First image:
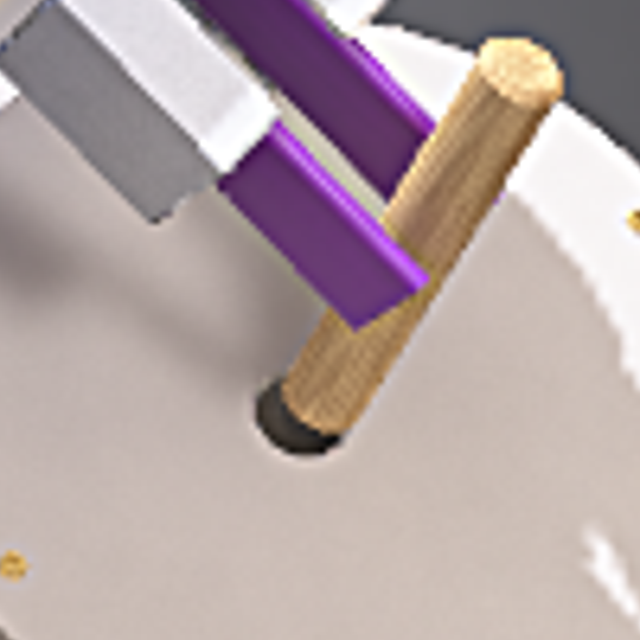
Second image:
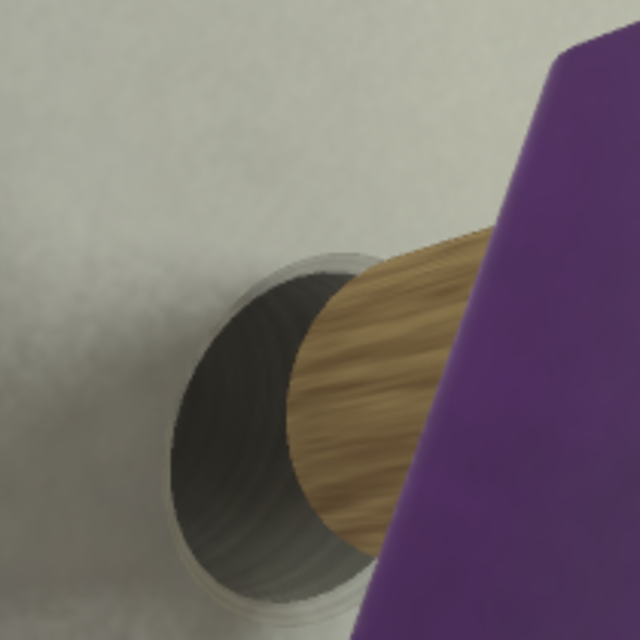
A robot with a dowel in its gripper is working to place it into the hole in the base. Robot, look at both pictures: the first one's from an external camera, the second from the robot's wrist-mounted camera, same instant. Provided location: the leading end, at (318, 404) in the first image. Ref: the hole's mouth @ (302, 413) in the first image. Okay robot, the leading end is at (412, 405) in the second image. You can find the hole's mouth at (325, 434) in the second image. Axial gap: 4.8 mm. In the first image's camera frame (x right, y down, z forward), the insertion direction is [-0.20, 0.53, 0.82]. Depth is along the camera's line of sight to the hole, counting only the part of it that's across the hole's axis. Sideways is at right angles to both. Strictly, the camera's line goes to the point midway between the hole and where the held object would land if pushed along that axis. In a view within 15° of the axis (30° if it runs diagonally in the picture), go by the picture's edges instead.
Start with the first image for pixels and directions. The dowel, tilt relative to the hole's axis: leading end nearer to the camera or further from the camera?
nearer
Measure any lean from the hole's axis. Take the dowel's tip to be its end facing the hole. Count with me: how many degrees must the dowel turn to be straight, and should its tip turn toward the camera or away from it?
13 degrees, away from the camera.
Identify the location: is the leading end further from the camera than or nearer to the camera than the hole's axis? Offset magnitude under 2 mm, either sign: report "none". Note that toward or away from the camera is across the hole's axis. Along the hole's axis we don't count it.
none
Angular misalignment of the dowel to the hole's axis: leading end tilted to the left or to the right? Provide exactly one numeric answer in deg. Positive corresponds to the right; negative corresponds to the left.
-4
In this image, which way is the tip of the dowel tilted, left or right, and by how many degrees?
Left, 4 degrees
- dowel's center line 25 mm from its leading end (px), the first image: (381, 301)
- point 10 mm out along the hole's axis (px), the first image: (317, 381)
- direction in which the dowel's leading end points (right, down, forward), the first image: [-0.35, 0.65, 0.67]
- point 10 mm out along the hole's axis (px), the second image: (468, 450)
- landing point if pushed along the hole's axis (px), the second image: (346, 398)
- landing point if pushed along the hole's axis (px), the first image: (311, 420)
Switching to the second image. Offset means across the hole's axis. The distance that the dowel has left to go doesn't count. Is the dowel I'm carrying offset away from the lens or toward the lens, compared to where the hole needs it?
It's offset away from the lens.
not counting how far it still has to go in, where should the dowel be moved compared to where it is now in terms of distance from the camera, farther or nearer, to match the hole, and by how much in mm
nearer, 1 mm
